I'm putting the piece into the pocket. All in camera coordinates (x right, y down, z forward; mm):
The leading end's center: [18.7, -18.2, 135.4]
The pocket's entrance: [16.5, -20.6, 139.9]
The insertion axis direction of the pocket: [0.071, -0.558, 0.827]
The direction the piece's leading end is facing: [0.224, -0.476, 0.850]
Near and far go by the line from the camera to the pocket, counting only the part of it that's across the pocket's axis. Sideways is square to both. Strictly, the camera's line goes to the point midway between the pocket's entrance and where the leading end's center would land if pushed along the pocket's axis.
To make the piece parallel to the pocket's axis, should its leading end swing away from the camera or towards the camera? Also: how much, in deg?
6 deg towards
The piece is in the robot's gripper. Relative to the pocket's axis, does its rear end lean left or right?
Left
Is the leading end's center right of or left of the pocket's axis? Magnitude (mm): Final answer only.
2.6 mm right
